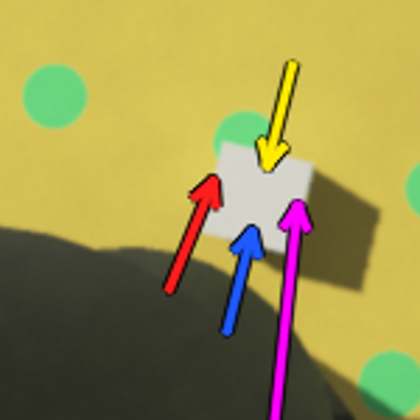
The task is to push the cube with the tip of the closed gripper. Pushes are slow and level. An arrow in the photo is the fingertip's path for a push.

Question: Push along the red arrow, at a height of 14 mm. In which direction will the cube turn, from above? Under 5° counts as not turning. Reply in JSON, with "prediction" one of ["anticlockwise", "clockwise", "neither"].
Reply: {"prediction": "clockwise"}

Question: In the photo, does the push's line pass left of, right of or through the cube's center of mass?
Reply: Left of it

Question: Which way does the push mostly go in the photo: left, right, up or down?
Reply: up

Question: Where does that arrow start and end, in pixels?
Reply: From (169, 289) to (213, 180)
